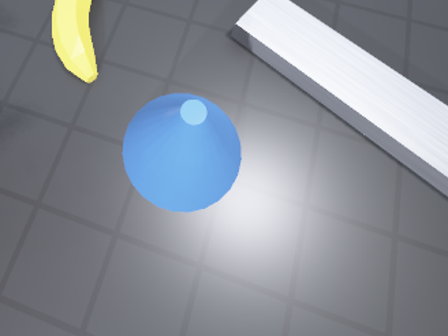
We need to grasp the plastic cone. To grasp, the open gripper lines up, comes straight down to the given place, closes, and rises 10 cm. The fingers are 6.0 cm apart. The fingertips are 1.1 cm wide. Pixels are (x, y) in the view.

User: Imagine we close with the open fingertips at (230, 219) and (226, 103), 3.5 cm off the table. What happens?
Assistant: A finger catches its edge, and pushes it aside.
